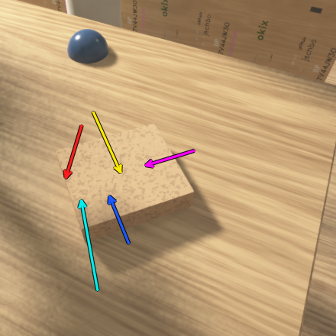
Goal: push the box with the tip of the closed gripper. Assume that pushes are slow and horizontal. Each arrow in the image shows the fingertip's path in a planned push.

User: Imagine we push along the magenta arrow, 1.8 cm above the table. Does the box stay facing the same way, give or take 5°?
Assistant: Yes
